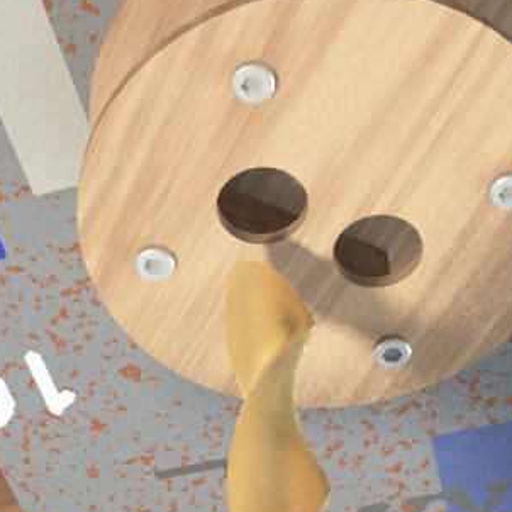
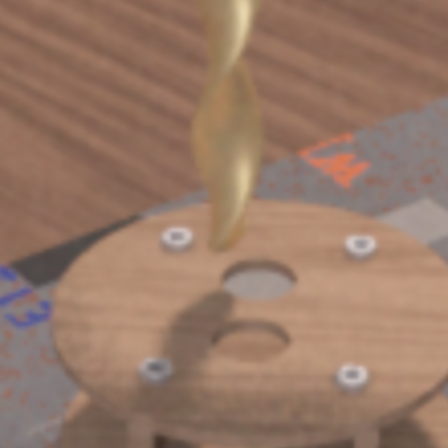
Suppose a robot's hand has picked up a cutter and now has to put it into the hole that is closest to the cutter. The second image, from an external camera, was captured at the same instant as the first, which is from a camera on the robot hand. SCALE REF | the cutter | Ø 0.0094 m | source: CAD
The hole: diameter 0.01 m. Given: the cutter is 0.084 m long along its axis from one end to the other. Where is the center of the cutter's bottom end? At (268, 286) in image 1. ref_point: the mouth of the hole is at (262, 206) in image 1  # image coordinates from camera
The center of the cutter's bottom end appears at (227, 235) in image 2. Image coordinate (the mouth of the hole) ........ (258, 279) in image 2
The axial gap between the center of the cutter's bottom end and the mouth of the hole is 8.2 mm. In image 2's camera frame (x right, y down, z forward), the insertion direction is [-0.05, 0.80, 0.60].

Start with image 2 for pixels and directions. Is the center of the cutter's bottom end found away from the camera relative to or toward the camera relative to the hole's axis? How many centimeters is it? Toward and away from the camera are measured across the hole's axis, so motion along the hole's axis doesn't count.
Toward, 0.21 cm
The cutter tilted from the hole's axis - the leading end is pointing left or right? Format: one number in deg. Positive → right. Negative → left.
0.0
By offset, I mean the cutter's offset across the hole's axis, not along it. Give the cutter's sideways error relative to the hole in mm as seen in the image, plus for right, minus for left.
-4.1 mm
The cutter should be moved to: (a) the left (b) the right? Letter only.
b
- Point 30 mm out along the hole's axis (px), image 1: (271, 392)
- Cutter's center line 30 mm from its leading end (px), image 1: (278, 492)
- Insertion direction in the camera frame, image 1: [0.00, -0.68, 0.73]
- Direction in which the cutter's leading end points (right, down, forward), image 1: [0.00, -0.68, 0.73]
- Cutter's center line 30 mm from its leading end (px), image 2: (225, 30)
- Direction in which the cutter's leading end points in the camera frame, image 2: [-0.05, 0.80, 0.60]
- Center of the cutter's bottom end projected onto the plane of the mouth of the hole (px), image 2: (227, 287)
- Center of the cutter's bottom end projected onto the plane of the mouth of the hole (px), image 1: (265, 241)
